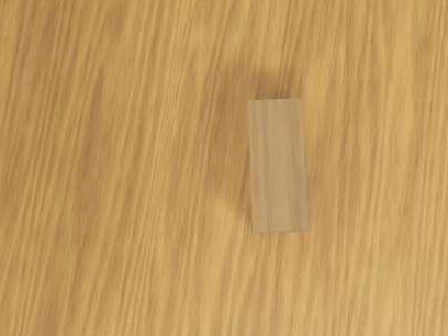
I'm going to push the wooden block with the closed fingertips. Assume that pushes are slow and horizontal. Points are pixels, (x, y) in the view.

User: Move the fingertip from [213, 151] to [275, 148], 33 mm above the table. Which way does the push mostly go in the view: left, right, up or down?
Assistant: right

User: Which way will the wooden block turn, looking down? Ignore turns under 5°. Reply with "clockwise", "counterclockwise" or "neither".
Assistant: clockwise
